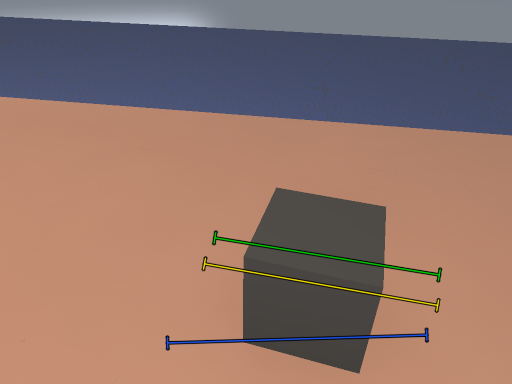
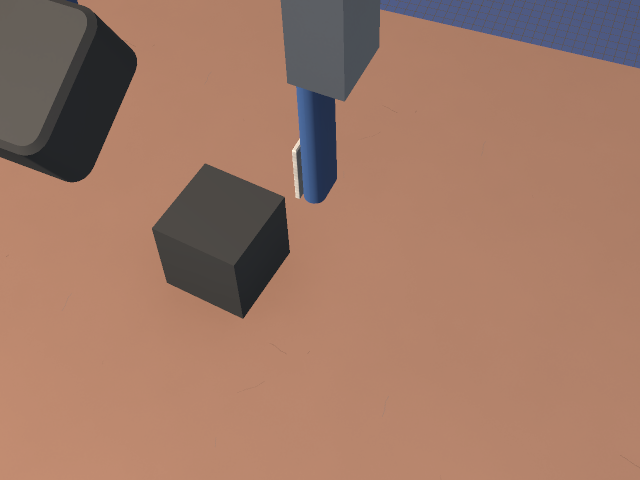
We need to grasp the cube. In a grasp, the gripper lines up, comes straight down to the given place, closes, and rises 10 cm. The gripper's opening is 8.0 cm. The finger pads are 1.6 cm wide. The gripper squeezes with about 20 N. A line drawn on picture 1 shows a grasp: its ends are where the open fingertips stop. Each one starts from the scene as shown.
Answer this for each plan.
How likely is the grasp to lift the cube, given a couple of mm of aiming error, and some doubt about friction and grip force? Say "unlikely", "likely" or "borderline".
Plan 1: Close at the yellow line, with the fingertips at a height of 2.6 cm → likely
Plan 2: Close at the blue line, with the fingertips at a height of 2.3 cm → unlikely
